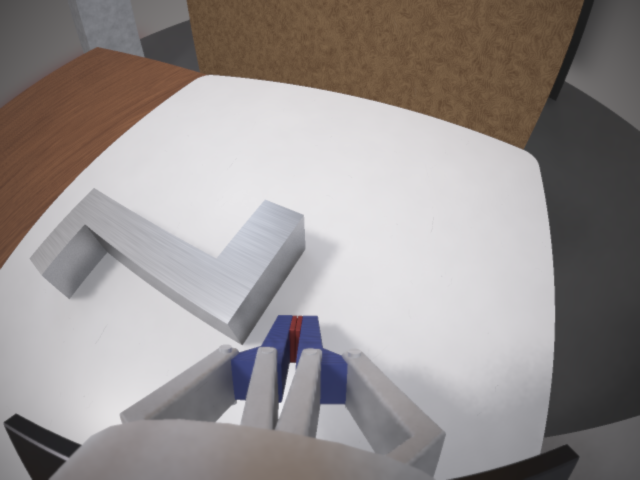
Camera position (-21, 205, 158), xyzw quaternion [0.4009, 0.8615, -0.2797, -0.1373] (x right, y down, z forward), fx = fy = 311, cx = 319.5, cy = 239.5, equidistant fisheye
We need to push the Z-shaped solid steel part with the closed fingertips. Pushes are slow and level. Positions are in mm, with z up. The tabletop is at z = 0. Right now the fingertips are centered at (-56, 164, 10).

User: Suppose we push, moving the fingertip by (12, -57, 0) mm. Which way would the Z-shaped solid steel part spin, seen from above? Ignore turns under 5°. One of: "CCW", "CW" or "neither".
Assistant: neither
